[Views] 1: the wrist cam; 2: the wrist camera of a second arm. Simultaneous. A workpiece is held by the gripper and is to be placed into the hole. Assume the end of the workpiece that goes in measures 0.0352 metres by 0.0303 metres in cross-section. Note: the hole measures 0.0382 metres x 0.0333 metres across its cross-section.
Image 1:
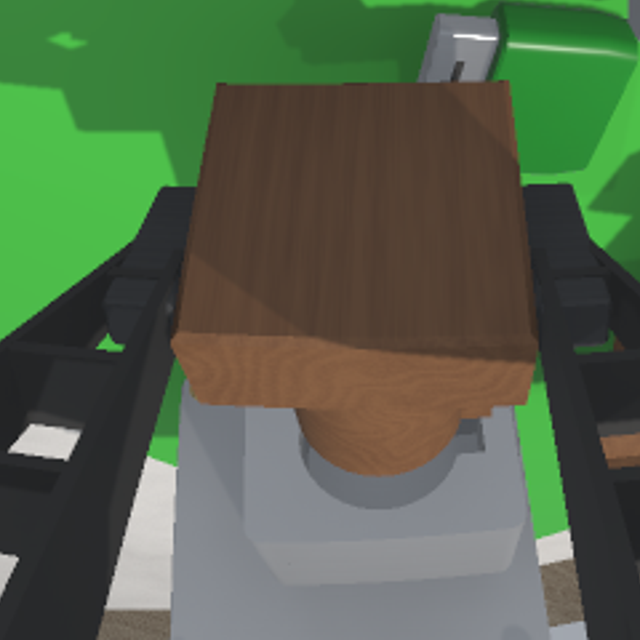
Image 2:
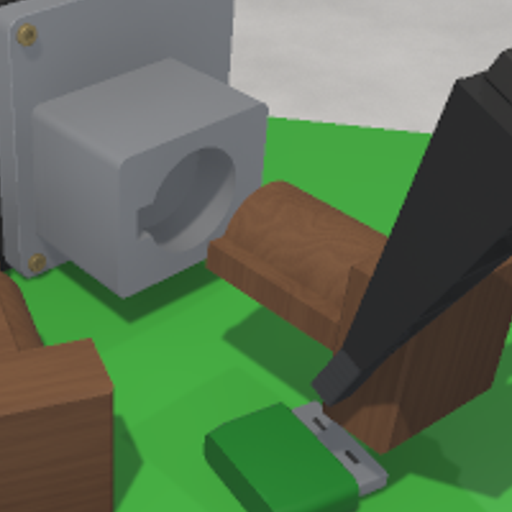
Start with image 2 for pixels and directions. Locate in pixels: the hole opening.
(194, 200)
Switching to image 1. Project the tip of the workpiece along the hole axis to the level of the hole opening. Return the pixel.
(385, 452)
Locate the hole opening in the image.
(379, 436)
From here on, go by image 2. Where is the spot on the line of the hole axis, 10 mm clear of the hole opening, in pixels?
(218, 215)
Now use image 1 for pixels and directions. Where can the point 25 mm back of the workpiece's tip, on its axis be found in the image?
(371, 338)
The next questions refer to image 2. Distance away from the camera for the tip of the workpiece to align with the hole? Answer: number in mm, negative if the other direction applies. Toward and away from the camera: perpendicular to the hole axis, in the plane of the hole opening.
+3.3
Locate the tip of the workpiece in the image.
(261, 232)
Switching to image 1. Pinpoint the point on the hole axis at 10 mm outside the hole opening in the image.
(376, 418)
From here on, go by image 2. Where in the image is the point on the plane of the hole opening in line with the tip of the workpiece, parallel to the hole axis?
(191, 190)
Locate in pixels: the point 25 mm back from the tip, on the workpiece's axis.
(332, 274)
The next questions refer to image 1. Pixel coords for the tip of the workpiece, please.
(379, 400)
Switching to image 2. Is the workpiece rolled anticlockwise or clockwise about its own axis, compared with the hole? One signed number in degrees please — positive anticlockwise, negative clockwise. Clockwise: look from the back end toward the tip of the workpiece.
-4
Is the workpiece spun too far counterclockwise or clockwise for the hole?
Clockwise
